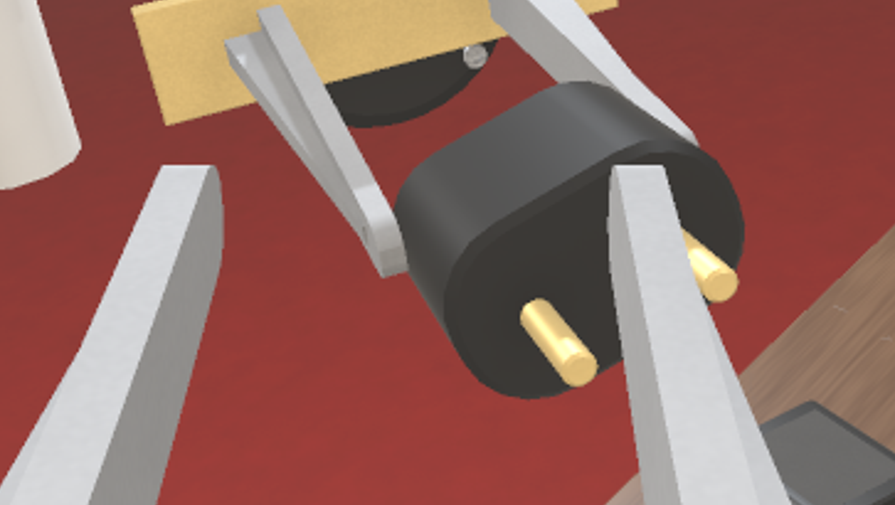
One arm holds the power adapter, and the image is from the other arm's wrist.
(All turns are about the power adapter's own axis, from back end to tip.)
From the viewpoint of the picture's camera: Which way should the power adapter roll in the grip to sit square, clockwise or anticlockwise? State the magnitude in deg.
clockwise, 15°
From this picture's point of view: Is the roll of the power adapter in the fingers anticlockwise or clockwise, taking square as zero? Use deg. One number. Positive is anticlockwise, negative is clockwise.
15
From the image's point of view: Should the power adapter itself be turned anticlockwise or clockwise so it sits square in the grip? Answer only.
clockwise
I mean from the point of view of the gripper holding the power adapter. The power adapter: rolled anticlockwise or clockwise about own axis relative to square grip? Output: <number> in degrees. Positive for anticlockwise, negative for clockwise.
-15
